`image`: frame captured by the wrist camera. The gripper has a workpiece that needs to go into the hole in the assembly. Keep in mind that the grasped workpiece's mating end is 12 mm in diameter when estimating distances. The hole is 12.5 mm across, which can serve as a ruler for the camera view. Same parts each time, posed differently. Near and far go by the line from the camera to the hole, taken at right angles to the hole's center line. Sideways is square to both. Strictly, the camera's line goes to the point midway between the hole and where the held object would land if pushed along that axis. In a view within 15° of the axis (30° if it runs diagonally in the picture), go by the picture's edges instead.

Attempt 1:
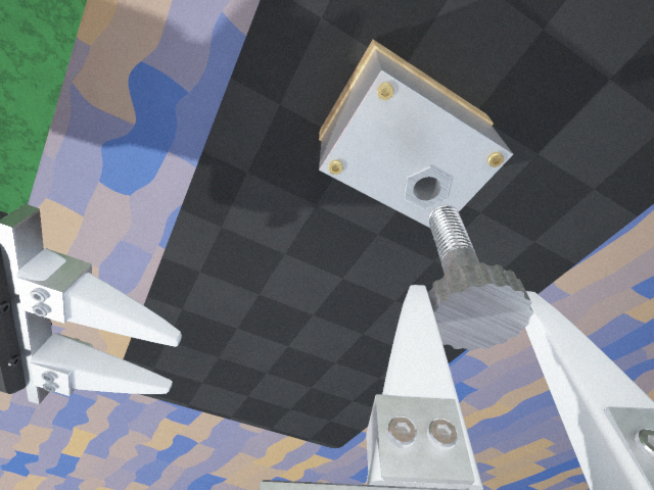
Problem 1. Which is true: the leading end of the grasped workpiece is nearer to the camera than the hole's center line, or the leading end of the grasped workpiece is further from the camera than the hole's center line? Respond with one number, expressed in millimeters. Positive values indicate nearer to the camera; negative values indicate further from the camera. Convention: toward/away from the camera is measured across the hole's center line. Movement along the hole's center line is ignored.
4.4
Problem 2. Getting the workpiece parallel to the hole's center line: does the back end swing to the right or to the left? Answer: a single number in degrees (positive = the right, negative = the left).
0
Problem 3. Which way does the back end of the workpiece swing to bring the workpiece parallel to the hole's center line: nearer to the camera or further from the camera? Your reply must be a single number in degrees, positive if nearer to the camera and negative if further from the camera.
0

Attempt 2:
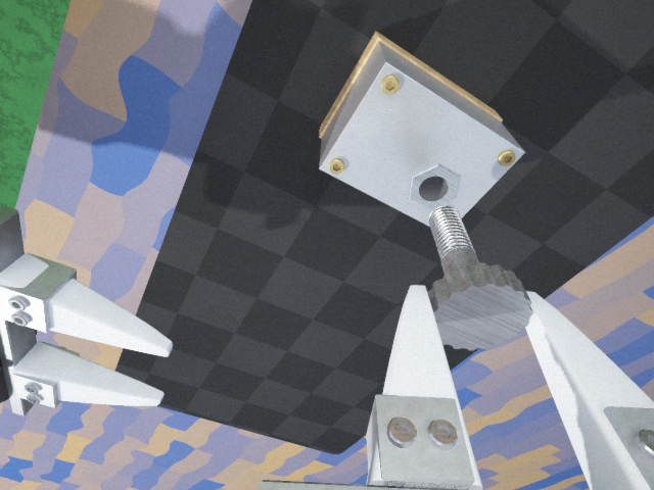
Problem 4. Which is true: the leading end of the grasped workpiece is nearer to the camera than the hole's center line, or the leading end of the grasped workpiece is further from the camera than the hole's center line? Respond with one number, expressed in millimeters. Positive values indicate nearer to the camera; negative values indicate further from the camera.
0.0
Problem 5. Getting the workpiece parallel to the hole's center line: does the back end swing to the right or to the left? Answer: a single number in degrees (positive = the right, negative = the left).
0
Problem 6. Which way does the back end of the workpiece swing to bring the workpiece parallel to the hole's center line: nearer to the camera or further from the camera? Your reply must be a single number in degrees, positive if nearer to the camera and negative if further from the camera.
0

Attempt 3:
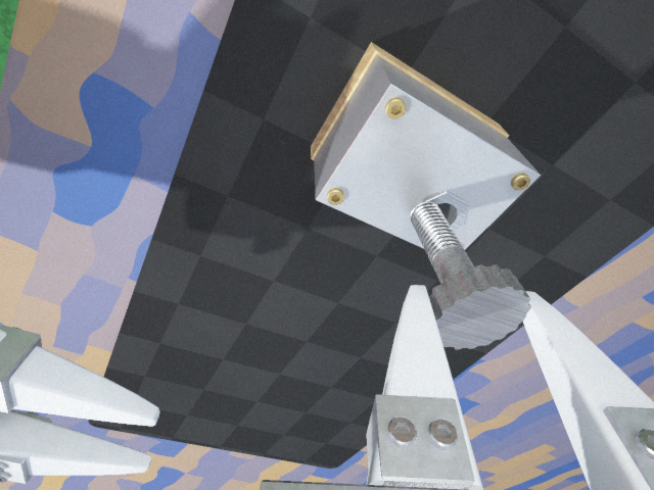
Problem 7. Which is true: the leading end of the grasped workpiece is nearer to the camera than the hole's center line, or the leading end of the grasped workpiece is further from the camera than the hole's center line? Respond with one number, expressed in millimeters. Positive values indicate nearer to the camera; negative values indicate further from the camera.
6.0
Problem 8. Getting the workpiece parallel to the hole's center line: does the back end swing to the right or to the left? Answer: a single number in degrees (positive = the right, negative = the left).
-4
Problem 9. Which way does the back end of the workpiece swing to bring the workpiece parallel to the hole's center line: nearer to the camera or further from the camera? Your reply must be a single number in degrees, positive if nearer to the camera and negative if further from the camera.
4

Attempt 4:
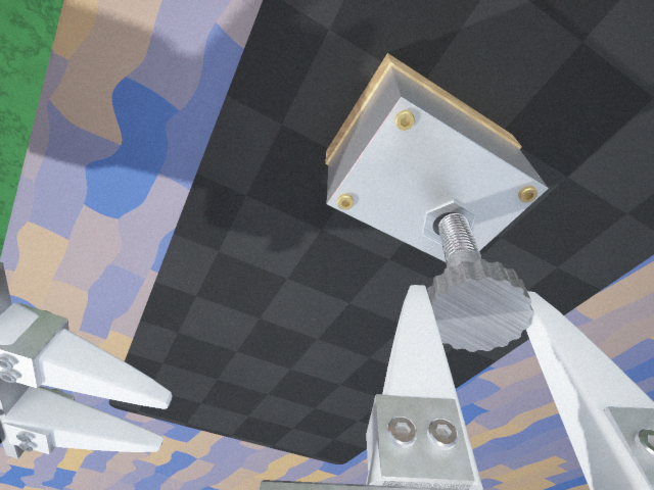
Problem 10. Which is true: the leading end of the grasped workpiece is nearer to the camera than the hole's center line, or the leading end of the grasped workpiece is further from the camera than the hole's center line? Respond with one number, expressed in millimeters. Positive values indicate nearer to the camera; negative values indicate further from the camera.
1.4
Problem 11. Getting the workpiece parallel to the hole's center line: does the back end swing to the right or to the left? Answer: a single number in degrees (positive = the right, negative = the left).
2
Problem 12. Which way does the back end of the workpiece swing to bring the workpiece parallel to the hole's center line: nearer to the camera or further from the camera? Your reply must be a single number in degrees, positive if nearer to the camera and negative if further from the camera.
-9

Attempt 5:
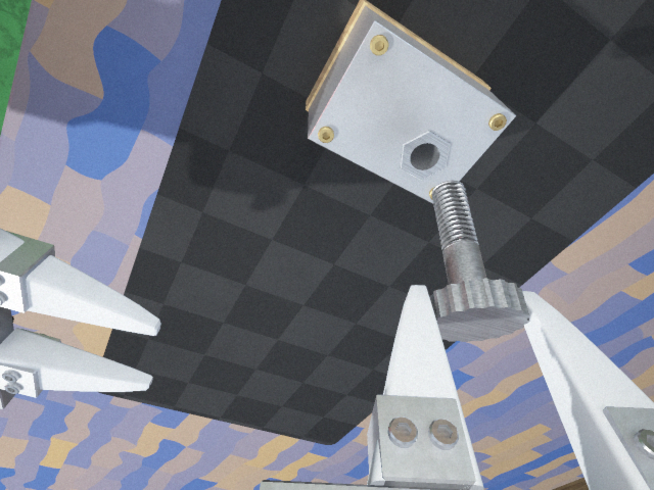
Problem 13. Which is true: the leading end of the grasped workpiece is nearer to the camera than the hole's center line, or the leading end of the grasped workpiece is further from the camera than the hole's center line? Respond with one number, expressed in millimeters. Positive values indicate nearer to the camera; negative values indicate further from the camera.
0.0
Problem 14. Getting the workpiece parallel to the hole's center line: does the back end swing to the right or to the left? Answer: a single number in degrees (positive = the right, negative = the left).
11
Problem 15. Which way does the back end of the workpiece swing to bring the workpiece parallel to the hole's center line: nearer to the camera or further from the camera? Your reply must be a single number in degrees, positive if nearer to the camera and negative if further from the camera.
16

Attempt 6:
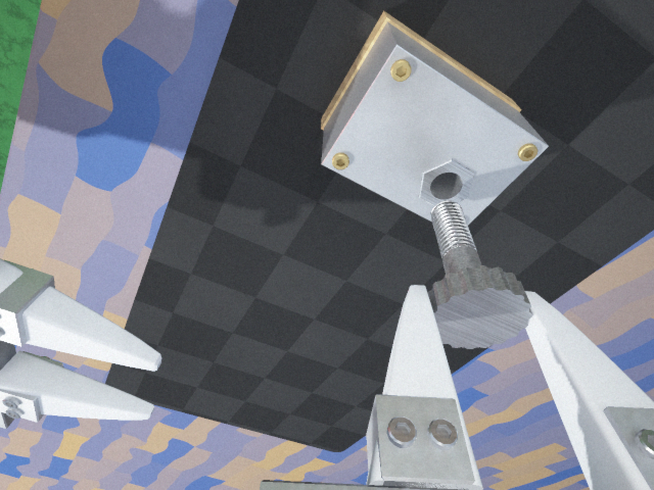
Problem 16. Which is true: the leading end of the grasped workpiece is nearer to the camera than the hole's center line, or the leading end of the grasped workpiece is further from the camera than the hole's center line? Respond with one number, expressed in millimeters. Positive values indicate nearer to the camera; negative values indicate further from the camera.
-4.7
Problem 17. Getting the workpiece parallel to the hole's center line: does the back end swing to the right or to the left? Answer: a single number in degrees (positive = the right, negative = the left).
1
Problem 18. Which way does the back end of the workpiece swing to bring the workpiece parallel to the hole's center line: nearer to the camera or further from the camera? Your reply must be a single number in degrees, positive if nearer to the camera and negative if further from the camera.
2
